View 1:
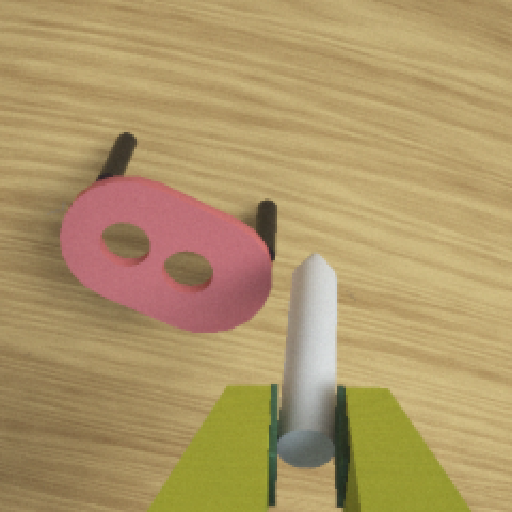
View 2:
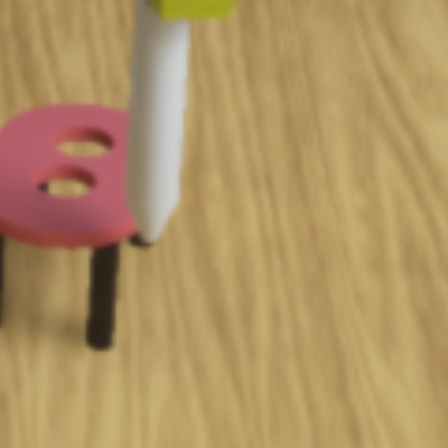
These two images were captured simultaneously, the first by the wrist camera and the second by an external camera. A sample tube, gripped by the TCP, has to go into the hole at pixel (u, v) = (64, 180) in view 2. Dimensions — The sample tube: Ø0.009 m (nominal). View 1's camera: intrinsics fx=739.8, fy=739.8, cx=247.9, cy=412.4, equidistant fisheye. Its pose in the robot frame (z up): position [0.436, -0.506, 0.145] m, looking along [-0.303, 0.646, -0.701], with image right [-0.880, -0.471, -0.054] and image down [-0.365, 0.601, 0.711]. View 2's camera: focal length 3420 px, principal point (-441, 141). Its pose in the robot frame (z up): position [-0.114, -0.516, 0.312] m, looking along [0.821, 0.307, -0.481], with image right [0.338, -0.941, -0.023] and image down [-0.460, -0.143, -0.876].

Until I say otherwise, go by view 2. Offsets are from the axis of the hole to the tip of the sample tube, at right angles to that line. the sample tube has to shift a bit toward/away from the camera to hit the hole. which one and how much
away, 23.8 mm

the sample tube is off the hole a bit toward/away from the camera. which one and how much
toward, 23.8 mm

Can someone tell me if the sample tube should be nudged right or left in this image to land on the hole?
It should be nudged left.

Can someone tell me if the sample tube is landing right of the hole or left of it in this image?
It's landing right of it.

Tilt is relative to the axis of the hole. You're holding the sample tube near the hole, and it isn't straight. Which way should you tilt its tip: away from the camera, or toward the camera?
away

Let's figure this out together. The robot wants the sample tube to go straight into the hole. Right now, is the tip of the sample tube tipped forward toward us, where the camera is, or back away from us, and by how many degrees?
Forward toward us, 2 degrees.
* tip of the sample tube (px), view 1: (315, 257)
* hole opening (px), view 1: (187, 272)
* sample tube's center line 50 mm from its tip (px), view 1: (306, 432)
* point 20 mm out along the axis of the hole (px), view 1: (175, 330)
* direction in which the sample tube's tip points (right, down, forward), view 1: [0.09, -0.71, 0.70]
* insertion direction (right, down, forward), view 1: [0.05, -0.71, 0.70]
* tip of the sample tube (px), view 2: (148, 239)
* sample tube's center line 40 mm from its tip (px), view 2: (161, 25)
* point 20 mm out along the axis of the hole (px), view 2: (70, 80)
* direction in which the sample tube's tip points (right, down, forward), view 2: [0.03, 0.89, 0.45]
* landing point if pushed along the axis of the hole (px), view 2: (147, 254)
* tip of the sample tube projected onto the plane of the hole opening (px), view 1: (314, 250)
